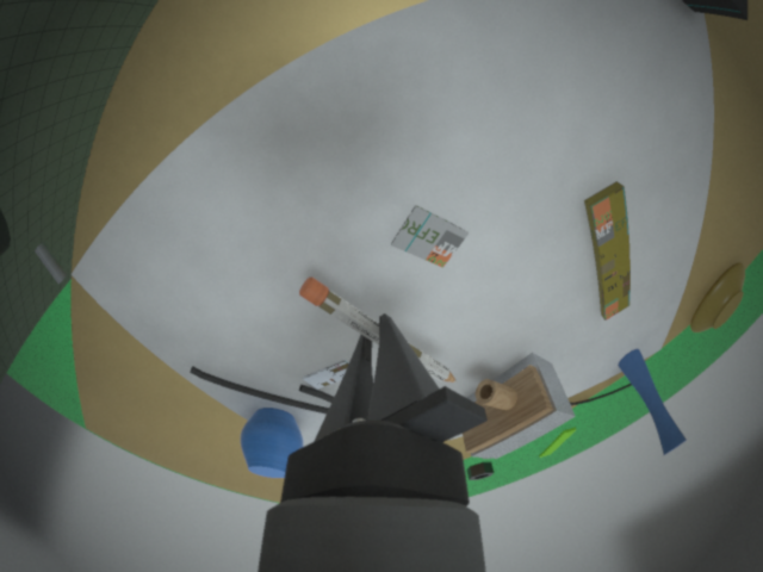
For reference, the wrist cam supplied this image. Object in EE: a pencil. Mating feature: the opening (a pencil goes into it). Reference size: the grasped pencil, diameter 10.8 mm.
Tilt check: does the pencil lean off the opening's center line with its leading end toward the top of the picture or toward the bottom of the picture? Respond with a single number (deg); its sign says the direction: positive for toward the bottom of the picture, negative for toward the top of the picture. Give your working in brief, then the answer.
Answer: Leading end at (456, 382)
50 mm back along its center line: (402, 348)
If it were straight, that would be at (396, 360)
The difference has a component of 12.7 px toward the top of the picture
At about 1.78 px/mm, that's 12.7 / 1.78 = 7.1 mm
Its rear end leans asin(7.1 / 50) = 8° that way, so its leading end points toward the bottom of the picture
=> 8
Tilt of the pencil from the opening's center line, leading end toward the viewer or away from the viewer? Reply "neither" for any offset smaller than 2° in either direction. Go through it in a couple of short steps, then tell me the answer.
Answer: If it were straight, the pencil would be seen about 46° from end-on
It's seen about 45° from end-on
Its rear end leans 46 - 45 = 1° toward the viewer, so its leading end points away from the viewer
=> neither
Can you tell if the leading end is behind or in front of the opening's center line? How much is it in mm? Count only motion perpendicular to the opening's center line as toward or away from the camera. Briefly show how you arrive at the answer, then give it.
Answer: Leading end at (456, 382), opening at (485, 391)
Gap along the axis ≈ 30.8 mm
Pushed straight in, it lands at (485, 391)
Its miss has a component of 0.1 px toward the viewer
Scale that way ≈ 1.04 px/mm
Offset = 0.1 / 1.04 = 0.1 mm
=> 0.1 mm in front
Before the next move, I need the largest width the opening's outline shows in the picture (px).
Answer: 16
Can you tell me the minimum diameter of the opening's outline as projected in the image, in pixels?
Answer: 12
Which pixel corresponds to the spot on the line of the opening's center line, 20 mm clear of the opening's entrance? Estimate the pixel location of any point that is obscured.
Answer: (467, 385)
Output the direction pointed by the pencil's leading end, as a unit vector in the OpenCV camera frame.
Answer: [0.74, 0.54, 0.39]
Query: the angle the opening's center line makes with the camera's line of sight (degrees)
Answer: 40
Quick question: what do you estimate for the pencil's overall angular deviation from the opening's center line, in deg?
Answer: 8
